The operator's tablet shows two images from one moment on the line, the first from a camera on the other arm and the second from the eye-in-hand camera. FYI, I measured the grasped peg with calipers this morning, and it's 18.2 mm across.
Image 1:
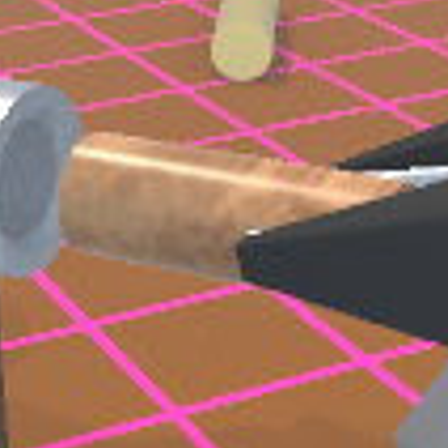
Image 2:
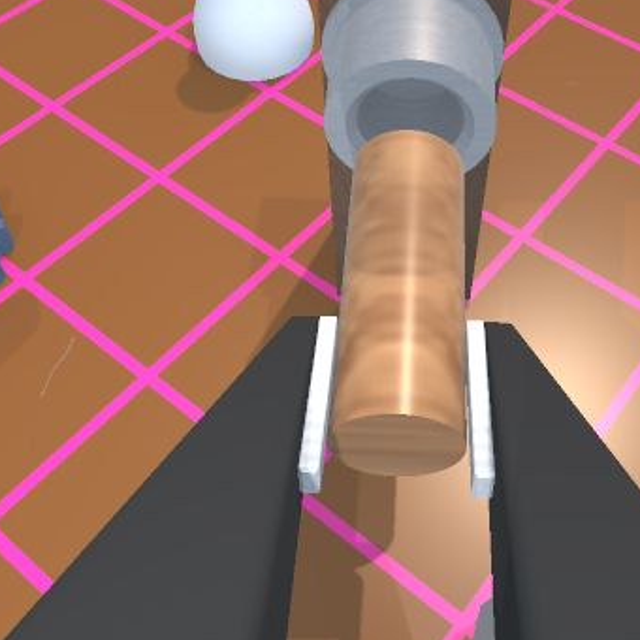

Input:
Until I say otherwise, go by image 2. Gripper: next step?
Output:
It's lined up and straight, so push it straight in.

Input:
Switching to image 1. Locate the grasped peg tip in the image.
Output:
(90, 191)

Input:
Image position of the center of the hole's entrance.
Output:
(34, 181)

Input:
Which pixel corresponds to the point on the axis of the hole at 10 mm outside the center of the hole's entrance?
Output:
(91, 191)

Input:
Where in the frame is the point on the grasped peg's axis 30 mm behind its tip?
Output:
(270, 223)

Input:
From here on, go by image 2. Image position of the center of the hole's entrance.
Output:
(410, 127)

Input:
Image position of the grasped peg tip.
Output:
(408, 170)

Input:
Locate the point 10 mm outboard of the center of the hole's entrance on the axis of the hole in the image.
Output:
(408, 170)

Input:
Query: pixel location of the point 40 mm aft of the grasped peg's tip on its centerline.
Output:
(399, 382)

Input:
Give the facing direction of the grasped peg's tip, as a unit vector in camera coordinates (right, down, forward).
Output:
[0.03, -0.79, 0.61]

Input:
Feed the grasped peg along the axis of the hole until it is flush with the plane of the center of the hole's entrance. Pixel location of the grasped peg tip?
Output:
(409, 128)

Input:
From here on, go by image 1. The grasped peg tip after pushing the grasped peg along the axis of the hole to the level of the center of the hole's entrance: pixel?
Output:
(34, 182)
